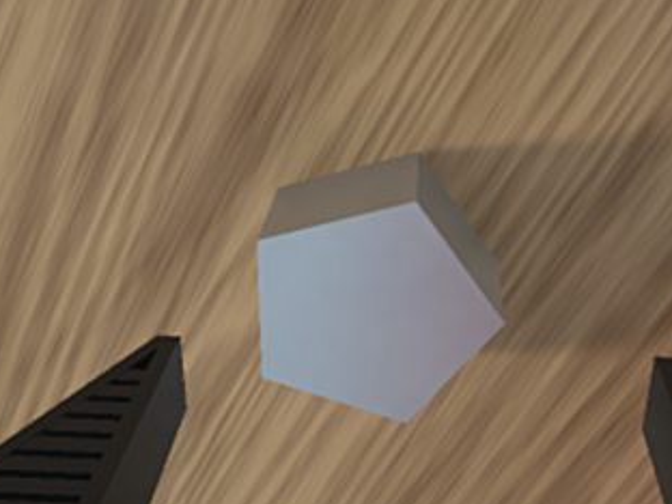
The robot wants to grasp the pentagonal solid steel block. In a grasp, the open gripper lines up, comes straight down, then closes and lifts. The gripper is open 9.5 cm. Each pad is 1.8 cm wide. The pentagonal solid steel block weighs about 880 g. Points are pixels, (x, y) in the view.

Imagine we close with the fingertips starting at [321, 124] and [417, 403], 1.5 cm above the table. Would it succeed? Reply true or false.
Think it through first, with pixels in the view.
Way in: clear.
The fingers overlap it by 2.0 cm from their tips.
Width at the pads: 6.6 cm
Once gripped, the pads press on it head-on.
Weight: about 880 g
Center of mass: [373, 285], 0.4 cm horizontally from the middle of where it's gripped
The pads can hold that.
Answer: true
